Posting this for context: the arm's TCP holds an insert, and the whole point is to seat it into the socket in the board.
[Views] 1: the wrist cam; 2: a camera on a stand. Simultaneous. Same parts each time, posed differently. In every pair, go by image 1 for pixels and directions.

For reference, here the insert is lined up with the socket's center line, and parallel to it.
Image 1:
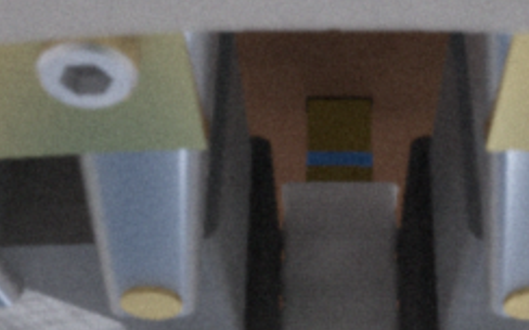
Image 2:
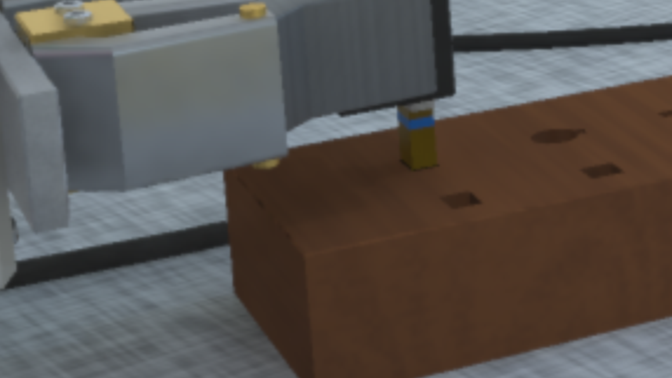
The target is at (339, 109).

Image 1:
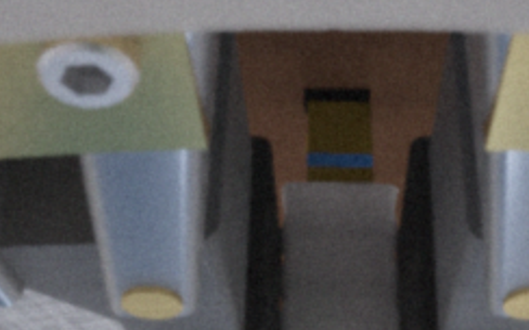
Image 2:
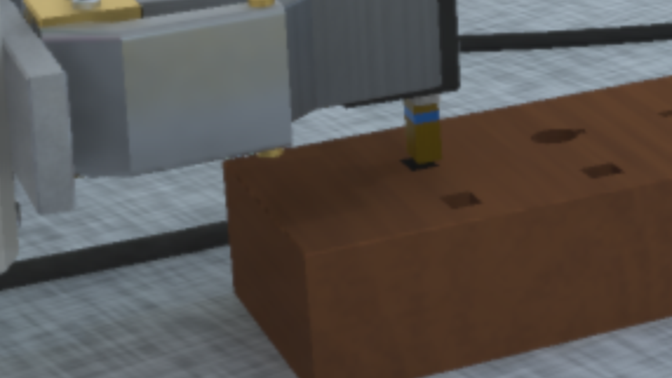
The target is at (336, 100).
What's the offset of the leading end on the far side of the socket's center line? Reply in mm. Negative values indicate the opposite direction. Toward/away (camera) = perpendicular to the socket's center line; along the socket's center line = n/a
1.3
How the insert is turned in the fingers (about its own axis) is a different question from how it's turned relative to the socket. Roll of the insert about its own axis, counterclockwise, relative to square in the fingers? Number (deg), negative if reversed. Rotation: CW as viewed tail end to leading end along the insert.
-2.5
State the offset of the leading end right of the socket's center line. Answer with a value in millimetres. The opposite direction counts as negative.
0.2
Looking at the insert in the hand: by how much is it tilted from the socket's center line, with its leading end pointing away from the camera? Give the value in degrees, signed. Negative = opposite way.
0.0
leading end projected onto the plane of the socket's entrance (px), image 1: (338, 107)

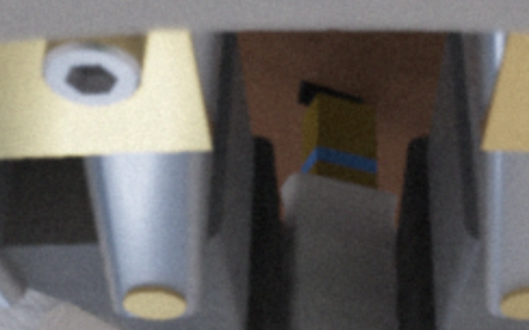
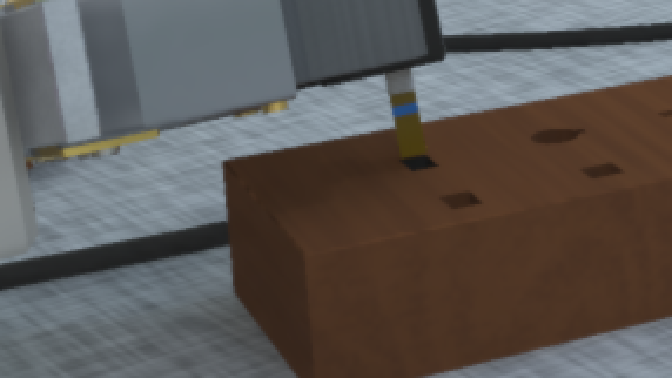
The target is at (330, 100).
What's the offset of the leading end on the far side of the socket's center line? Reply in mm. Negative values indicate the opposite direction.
-0.5
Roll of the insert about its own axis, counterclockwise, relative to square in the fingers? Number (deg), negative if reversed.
-23.0
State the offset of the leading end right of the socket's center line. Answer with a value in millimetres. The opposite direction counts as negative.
1.5
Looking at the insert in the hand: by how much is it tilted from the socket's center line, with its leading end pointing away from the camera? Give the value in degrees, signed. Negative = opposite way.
3.4
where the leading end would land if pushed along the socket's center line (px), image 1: (342, 102)

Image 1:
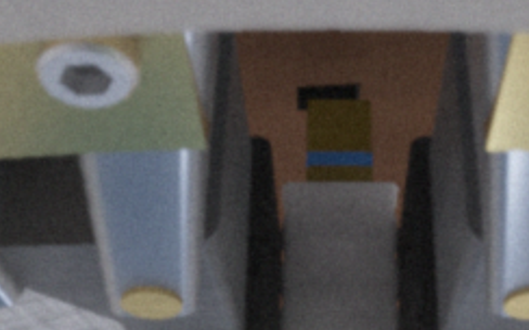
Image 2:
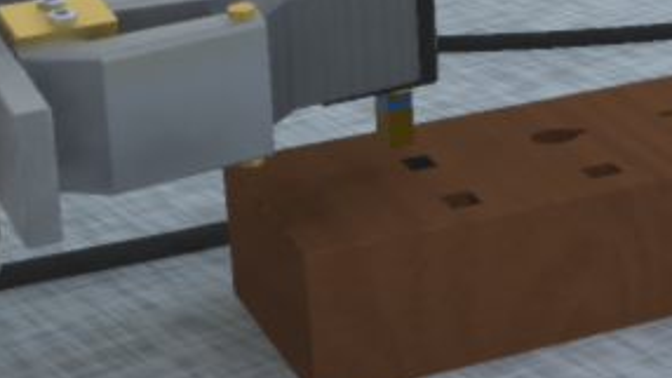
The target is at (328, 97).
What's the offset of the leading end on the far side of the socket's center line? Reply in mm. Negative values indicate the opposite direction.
-4.0
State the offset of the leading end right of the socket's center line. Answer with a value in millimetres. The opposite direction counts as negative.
1.2
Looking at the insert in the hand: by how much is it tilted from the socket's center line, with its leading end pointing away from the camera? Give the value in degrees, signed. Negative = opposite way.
1.1
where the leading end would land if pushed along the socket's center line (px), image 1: (334, 78)

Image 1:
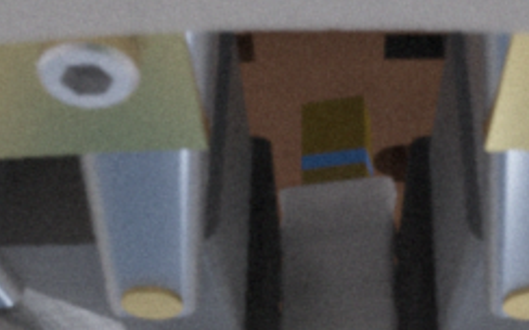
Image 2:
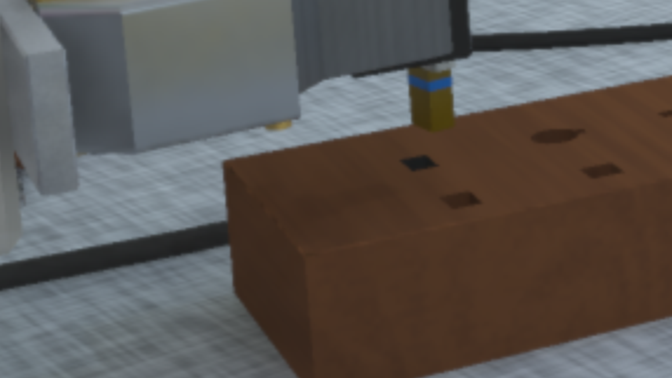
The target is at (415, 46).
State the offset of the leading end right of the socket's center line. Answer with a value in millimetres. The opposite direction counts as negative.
-10.6
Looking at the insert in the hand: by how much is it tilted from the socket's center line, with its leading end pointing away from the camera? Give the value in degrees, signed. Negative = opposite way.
0.0
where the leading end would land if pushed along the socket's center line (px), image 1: (335, 47)
